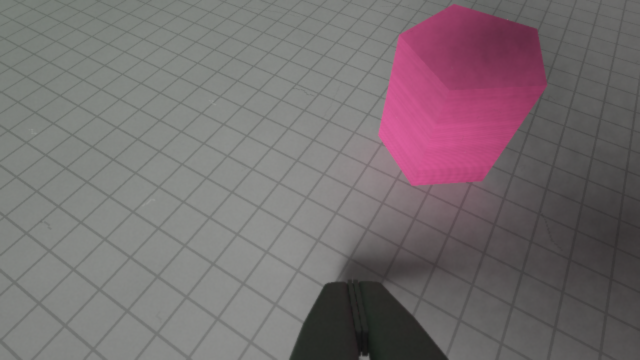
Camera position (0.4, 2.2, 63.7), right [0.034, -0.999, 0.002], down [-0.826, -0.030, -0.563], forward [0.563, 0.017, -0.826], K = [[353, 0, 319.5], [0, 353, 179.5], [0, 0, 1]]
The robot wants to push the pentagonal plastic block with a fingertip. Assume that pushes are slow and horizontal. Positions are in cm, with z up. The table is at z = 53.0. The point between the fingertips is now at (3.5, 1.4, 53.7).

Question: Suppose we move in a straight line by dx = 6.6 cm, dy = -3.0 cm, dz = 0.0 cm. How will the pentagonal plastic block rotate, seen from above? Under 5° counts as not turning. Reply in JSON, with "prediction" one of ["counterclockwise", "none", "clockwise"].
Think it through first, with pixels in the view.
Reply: The push goes from (352, 290) to (427, 123).
In the view, it goes mostly up.
The center of mass is at (452, 103). Projected to the push's height, it's at (439, 134).
The push's line passes left of the center of mass.
Pushing up, left of the center of mass, turns it clockwise.
Answer: {"prediction": "clockwise"}

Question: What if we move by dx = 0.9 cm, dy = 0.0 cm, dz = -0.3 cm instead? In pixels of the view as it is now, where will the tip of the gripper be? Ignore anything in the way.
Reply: (351, 261)
